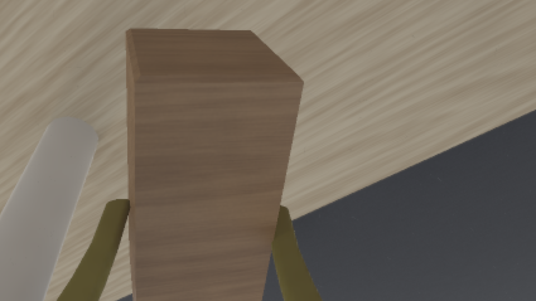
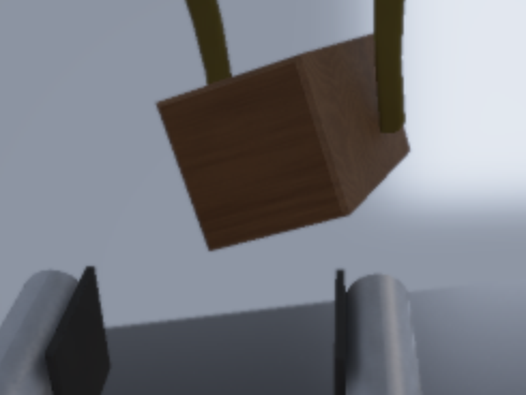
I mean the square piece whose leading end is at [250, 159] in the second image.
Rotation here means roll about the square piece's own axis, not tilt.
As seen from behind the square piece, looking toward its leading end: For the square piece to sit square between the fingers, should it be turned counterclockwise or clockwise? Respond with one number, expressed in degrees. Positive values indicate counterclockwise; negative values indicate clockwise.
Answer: +13
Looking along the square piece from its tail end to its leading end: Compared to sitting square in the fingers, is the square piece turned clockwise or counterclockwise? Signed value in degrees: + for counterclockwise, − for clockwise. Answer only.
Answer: -13
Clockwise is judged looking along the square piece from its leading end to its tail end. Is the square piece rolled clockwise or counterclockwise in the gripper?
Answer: counterclockwise
